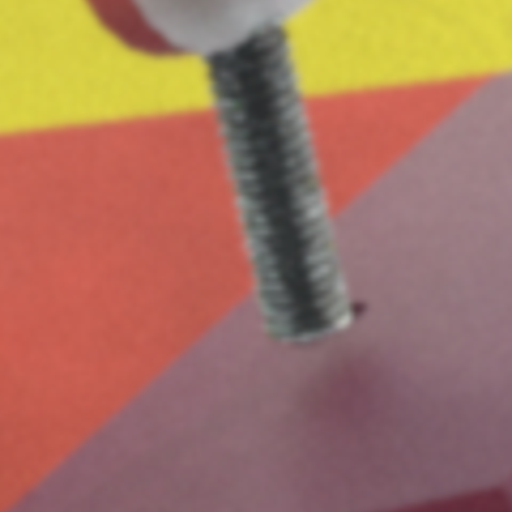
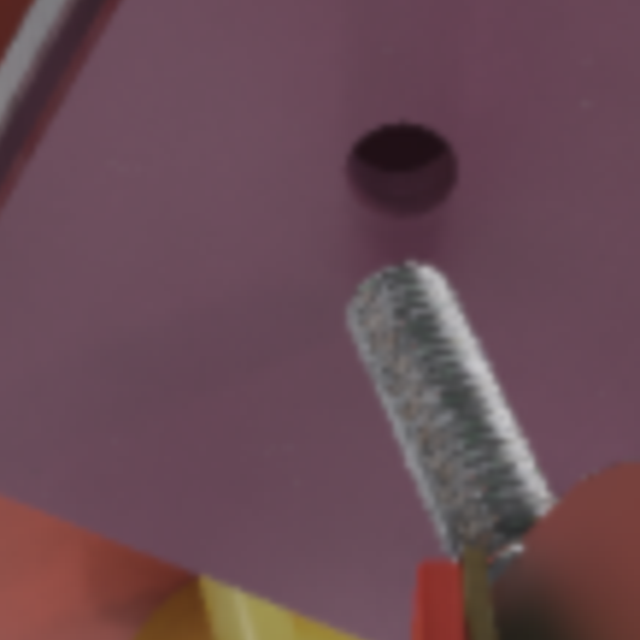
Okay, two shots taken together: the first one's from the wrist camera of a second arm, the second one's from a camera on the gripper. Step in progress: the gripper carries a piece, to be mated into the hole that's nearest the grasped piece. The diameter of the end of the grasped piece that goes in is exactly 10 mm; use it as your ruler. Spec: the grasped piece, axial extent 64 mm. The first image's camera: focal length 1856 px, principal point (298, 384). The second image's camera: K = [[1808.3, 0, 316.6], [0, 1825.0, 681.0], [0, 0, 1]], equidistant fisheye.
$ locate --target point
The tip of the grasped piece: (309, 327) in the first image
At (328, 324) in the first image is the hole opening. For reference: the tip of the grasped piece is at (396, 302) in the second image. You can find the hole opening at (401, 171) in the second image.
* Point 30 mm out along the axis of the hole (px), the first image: (207, 98)
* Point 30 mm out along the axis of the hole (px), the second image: (417, 385)
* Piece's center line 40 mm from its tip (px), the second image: (549, 634)
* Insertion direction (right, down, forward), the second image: [0.00, -0.75, 0.66]
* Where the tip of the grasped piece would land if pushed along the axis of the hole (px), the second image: (395, 279)
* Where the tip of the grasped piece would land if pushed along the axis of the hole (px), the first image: (324, 354)
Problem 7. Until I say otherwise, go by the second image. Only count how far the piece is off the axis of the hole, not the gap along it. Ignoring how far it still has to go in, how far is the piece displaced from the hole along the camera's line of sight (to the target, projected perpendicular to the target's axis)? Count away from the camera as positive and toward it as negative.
+12 mm
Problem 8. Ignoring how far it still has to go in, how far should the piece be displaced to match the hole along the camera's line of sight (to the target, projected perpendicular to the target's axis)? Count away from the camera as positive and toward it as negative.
-12 mm
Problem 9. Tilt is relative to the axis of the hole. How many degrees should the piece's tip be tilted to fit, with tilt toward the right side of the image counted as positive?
15°
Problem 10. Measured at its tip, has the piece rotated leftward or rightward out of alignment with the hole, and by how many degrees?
Leftward, 15°
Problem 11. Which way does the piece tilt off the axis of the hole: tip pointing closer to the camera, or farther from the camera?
Closer
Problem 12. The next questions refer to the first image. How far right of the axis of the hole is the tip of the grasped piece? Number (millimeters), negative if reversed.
-2
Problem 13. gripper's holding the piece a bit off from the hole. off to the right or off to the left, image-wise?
to the left
